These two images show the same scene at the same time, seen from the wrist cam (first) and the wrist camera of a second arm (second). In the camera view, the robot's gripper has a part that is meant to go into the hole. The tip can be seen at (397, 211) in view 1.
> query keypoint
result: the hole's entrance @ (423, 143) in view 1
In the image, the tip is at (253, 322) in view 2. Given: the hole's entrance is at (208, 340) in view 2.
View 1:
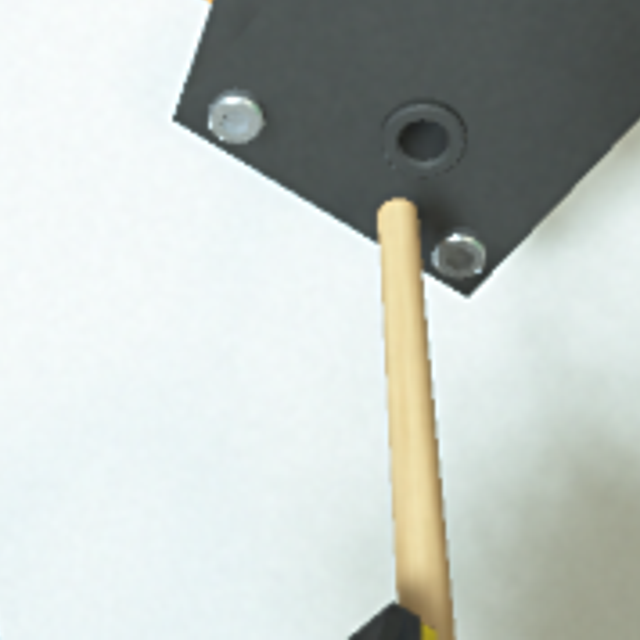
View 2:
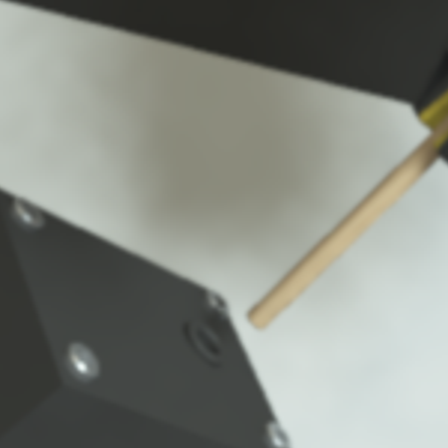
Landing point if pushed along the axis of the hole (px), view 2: (223, 347)
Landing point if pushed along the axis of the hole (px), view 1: (399, 167)
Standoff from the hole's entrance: 8 mm

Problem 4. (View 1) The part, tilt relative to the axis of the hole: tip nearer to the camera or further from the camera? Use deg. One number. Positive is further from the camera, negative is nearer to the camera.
-4
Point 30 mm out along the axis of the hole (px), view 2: (331, 238)

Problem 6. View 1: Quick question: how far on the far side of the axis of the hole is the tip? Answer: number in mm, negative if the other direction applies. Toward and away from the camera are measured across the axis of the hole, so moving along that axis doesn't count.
3
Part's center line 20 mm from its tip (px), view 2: (331, 247)
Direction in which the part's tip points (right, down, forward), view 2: [-0.69, 0.69, 0.23]
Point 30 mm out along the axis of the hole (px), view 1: (419, 346)
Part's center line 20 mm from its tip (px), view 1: (408, 365)

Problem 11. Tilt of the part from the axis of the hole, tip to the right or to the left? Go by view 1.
Left

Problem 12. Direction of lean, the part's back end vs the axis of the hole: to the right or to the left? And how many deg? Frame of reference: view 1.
5° right

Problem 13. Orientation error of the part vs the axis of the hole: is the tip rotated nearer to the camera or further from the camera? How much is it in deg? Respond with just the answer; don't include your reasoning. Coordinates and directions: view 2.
4° nearer

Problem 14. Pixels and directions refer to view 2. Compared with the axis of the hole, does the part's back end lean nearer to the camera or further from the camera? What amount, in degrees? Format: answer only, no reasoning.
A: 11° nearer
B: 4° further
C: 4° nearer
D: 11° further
B
